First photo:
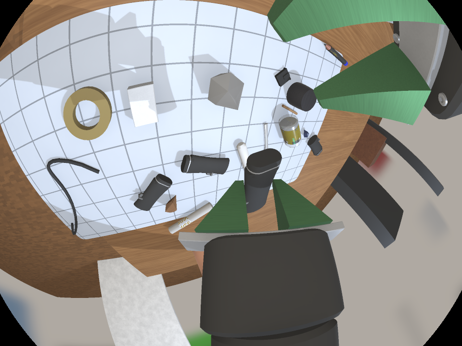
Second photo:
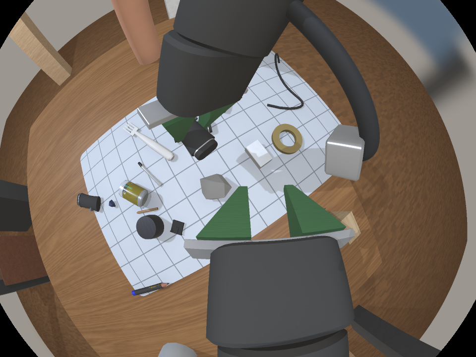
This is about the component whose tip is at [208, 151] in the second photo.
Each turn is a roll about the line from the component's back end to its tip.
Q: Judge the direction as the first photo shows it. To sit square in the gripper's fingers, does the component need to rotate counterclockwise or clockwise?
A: clockwise

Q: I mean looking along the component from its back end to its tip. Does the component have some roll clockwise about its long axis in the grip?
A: yes

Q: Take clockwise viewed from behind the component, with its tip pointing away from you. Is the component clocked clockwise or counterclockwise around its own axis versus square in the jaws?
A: clockwise
